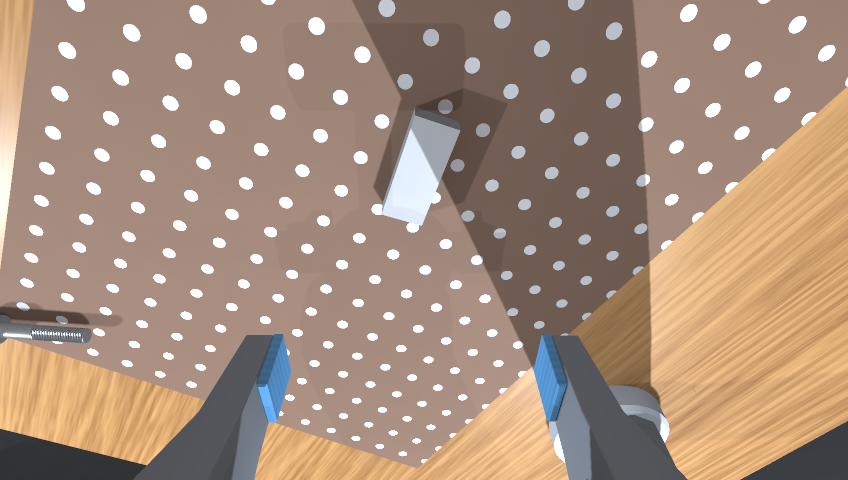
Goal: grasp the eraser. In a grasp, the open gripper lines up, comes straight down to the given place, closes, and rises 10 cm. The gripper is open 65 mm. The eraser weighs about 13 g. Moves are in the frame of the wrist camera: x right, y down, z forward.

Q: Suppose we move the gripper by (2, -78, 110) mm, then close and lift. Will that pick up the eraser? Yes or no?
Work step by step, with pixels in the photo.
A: Open fingertips: (358, 142) and (487, 143)
Their height above the table: 7 mm
Way in: clear.
The fingers overlap it by 6 mm from their tips.
Width at the pads: 27 mm
Once gripped, the pads press on it head-on.
Weight: about 13 g
Center of mass: (418, 169), 16 mm horizontally from the middle of where it's gripped
The pads can hold that.
Answer: Yes

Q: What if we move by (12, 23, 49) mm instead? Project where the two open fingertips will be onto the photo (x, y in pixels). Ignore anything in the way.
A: (359, 382) and (535, 382)

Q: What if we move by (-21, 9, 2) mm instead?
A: (209, 382) and (454, 382)

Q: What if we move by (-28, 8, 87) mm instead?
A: (283, 322) and (427, 322)

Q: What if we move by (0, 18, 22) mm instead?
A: (309, 392) and (519, 391)
